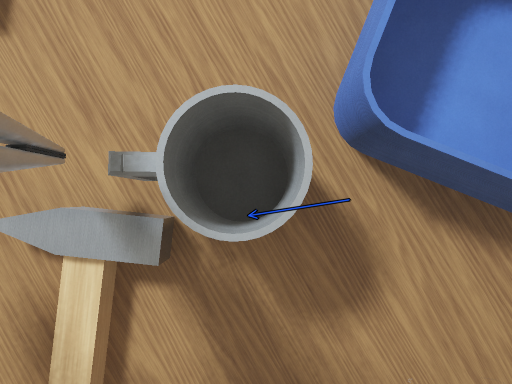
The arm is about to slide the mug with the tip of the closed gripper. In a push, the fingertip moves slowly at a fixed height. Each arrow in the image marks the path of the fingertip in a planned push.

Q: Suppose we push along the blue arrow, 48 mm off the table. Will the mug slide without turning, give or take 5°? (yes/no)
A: no
